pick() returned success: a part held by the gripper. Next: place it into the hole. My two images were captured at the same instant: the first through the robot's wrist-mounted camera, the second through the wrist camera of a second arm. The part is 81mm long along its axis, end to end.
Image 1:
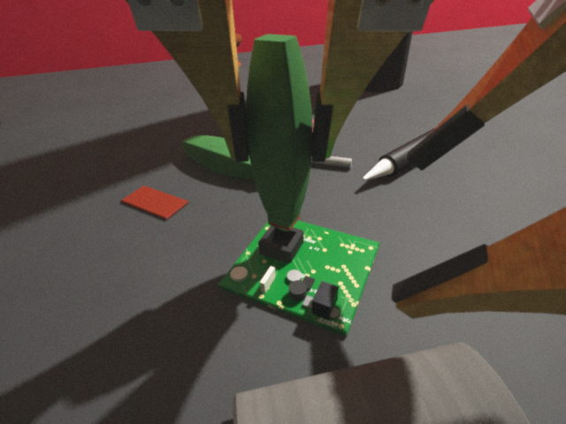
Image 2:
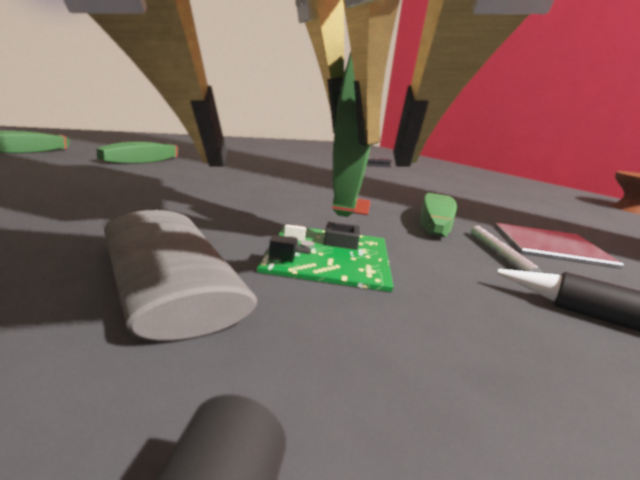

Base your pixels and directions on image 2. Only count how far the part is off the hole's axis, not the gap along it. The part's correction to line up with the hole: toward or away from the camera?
Away
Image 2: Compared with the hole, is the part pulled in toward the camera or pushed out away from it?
Pulled in
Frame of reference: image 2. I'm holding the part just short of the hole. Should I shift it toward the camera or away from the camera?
I should shift it away from the camera.
